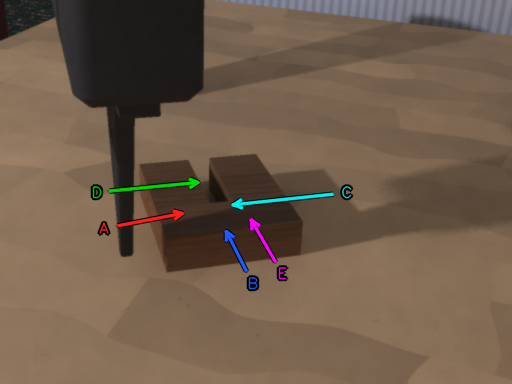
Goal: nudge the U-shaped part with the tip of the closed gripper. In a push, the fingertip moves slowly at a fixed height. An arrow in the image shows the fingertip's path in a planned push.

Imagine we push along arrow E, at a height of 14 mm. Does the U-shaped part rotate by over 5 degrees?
Yes.
